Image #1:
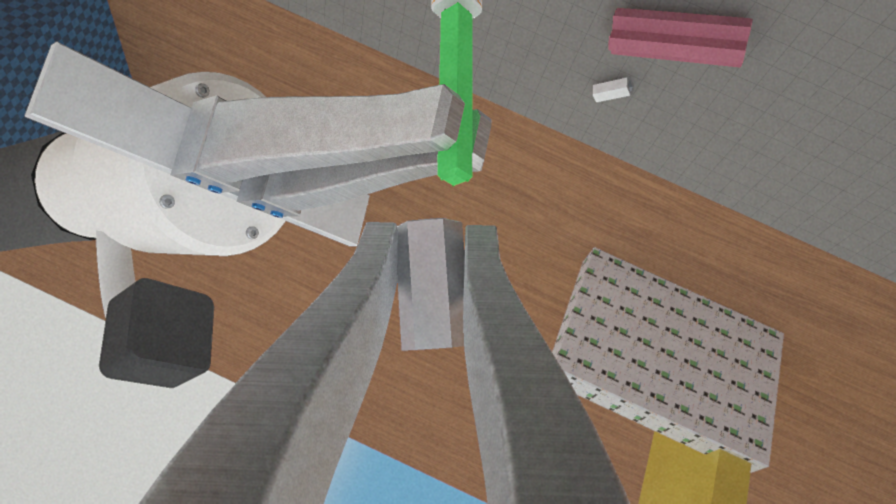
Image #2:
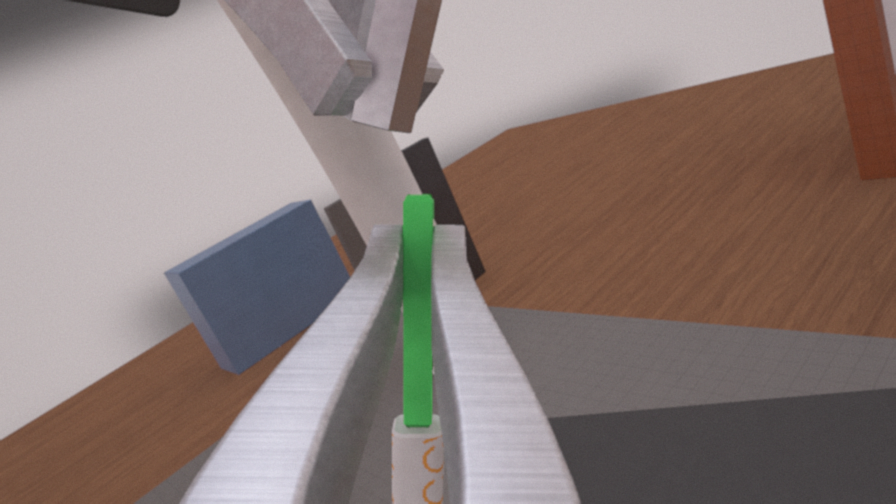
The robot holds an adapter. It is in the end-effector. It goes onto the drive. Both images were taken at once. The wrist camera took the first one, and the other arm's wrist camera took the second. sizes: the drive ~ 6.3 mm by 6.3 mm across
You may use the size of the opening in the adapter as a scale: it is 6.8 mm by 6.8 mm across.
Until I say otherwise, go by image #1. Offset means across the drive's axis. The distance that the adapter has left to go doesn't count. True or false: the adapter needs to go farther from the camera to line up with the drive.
True

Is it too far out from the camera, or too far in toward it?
Too far in toward the camera, 6.6 mm.

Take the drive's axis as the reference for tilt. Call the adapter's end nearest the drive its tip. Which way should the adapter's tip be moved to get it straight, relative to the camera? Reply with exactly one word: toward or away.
away

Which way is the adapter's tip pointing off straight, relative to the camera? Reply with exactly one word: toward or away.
toward

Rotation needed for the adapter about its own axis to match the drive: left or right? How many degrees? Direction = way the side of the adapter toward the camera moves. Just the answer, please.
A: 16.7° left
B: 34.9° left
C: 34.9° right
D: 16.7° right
B

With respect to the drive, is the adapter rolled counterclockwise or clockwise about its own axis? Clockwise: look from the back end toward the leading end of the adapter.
clockwise

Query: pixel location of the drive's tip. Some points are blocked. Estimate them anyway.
(454, 180)

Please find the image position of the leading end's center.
(428, 224)

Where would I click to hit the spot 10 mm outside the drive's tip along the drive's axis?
(454, 218)

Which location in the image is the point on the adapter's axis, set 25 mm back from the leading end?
(435, 336)

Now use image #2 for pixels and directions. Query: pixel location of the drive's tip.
(418, 195)

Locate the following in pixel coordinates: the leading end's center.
(376, 124)

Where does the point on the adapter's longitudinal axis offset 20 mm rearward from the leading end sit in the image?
(397, 27)

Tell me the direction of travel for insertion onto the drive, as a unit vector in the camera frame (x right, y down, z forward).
[-0.01, 0.98, 0.17]

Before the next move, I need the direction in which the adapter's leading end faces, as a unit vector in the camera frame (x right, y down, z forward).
[-0.24, 0.94, 0.25]

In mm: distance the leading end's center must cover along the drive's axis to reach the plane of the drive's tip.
14.7 mm

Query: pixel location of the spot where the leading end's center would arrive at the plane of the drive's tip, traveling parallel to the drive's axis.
(376, 194)

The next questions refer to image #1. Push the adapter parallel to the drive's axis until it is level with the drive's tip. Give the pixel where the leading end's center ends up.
(429, 166)

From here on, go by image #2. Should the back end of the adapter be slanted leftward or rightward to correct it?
It should be slanted leftward.

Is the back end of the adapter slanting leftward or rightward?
It slants rightward.
